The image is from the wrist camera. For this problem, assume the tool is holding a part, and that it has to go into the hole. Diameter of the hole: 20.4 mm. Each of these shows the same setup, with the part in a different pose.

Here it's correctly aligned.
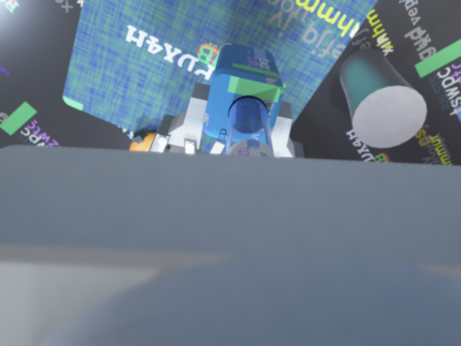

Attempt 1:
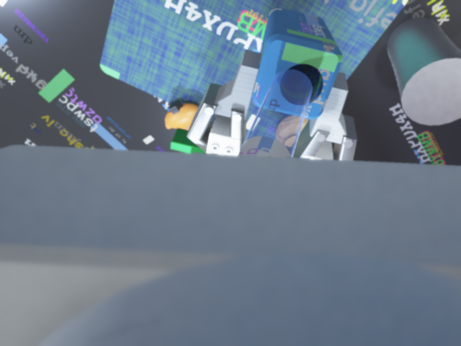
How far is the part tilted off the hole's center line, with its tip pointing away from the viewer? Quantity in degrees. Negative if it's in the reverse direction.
-8
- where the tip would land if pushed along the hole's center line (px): [291, 83]

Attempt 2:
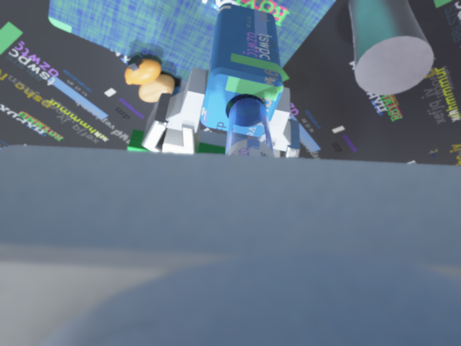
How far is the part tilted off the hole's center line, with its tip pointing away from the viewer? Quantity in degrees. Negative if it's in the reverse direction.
18
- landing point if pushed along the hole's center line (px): [248, 112]

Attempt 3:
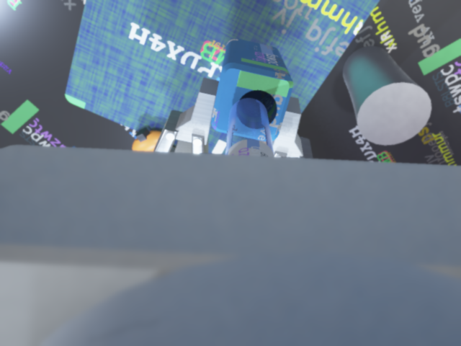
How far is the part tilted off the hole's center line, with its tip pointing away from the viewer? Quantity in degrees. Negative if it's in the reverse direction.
0
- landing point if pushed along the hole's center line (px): [248, 114]

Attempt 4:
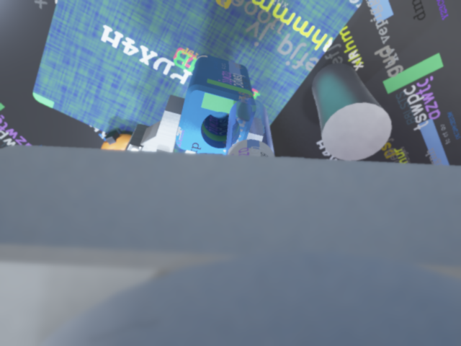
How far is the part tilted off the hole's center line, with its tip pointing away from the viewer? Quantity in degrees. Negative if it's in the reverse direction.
0
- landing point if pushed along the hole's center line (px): [247, 114]

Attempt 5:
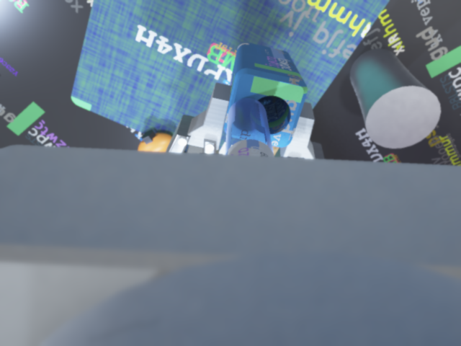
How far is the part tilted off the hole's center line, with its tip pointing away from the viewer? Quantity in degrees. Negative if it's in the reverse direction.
0
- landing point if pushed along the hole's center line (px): [247, 115]

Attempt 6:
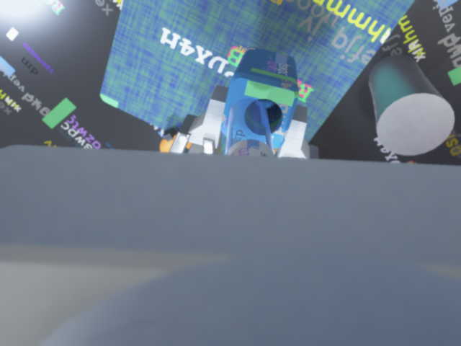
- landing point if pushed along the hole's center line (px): [250, 109]

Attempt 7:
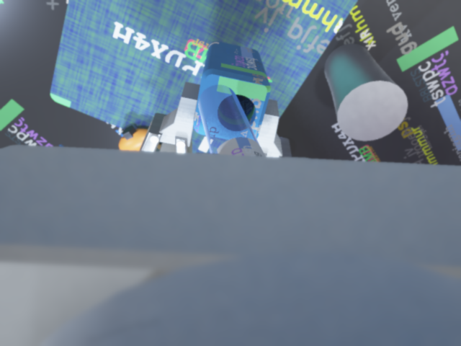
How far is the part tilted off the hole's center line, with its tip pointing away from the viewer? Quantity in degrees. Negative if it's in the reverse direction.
-6
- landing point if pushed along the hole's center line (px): [218, 95]
